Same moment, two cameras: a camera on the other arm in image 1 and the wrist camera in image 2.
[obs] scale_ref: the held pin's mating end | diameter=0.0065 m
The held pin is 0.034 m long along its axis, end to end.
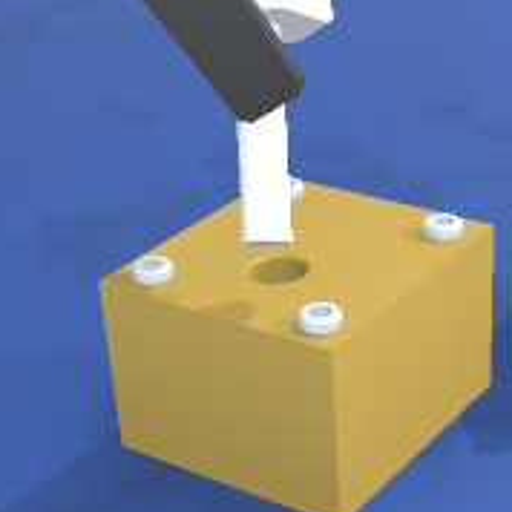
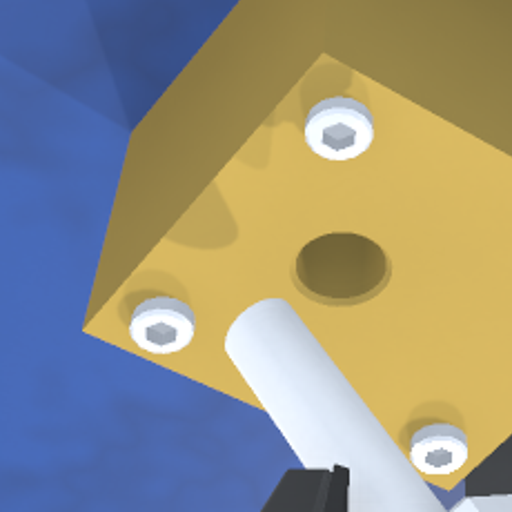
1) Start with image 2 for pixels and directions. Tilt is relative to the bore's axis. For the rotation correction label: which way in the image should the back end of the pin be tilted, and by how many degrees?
Left, 32°
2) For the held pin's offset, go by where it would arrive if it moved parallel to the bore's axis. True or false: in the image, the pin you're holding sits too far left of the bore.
True
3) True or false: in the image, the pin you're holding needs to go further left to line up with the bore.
False
